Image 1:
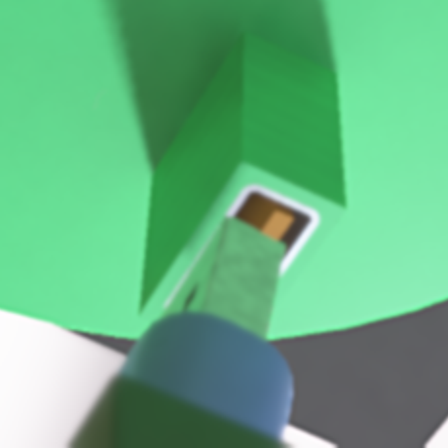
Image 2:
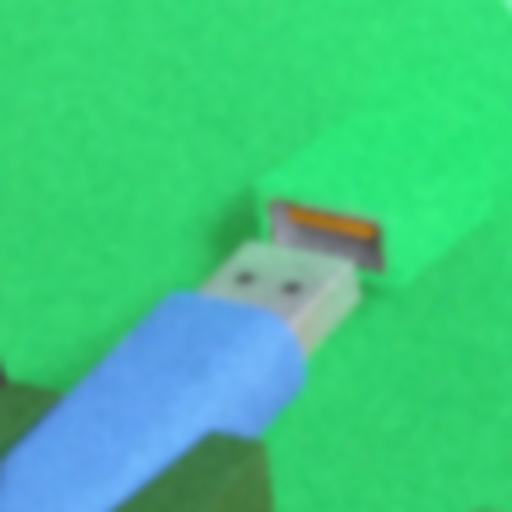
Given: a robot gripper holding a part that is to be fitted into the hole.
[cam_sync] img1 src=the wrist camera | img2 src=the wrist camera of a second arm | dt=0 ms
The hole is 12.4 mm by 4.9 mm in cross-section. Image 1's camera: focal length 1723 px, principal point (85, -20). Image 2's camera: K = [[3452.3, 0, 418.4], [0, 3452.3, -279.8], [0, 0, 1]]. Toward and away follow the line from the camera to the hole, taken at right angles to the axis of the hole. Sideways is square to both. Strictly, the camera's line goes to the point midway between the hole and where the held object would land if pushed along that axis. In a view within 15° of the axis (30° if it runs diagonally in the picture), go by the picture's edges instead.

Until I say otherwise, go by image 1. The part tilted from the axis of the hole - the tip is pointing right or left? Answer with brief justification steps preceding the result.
Tip at (216, 289)
10 mm back along its center line: (191, 386)
If it were straight, that would be at (212, 394)
The difference has a component of 21.3 px left
At about 16.1 px/mm, that's 21.3 / 16.1 = 1.3 mm
Its back end leans asin(1.3 / 10) = 7° that way, so its tip points right
Final answer: Right
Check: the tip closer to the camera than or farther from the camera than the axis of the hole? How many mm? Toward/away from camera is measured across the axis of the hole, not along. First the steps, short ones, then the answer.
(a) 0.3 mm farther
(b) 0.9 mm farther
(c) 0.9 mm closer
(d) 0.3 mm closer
Image 1: tip at (216, 289), hole at (239, 264)
Image 2: tip at (305, 269), hole at (326, 235)
Let g be the gap along the axis, d the offset away from image 1's camera, and s the offset to the right in image 1
s ≈ -1.6 mm
In image 1 it looks 1.7 mm out along the axis: 0.63 g + 0.78 d + 0.01 s = 1.7
In image 2 it looks 3.5 mm out along the axis: 0.69 g - 0.7 d - 0.16 s = 3.5
Solving: g = 3.8 mm, d = -0.9 mm
Final answer: c
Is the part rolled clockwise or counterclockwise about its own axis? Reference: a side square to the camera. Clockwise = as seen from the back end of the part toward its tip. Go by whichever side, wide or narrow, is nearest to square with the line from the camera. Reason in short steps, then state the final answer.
Across its tip, its midline runs from (186, 274) to (245, 305)
Square to the camera, that would run from (183, 280) to (248, 298)
So it's rolled about 15° clockwise
Final answer: Clockwise
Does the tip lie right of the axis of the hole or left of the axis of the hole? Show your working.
Tip at (216, 289), hole at (239, 264)
Gap along the axis ≈ 3.8 mm
Pushed straight in, it lands at (217, 253)
Its miss has a component of 22.6 px left
Scale that way ≈ 14.48 px/mm
Offset = 22.6 / 14.48 = 1.6 mm
Final answer: Left
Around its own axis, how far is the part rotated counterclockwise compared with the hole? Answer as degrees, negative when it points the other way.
+1
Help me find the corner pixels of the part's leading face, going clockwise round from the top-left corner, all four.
(227, 211), (287, 243), (205, 363), (148, 332)
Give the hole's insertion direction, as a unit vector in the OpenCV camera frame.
[0.09, -0.50, 0.86]
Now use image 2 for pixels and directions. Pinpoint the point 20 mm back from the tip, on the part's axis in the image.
(187, 391)
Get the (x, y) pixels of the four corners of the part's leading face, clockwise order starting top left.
(248, 239), (353, 259), (362, 299), (257, 278)
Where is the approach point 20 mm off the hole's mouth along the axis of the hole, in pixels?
(203, 327)
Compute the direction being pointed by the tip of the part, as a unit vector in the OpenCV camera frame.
[0.51, -0.43, 0.74]
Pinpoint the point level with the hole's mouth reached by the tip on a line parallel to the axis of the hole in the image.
(327, 252)
